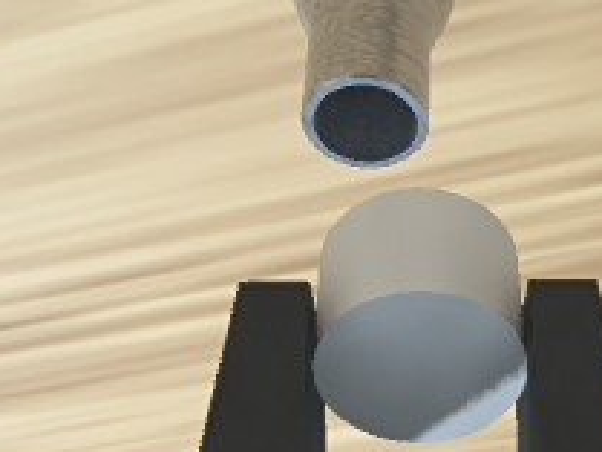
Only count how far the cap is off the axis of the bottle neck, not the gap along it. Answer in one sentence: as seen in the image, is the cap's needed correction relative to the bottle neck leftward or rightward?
Its needed correction is leftward.
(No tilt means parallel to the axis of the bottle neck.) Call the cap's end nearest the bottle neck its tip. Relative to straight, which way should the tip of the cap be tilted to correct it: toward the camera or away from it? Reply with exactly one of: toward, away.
toward
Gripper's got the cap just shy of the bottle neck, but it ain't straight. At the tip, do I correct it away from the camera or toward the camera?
Toward
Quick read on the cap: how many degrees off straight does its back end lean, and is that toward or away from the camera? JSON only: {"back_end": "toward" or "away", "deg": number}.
{"back_end": "toward", "deg": 10}
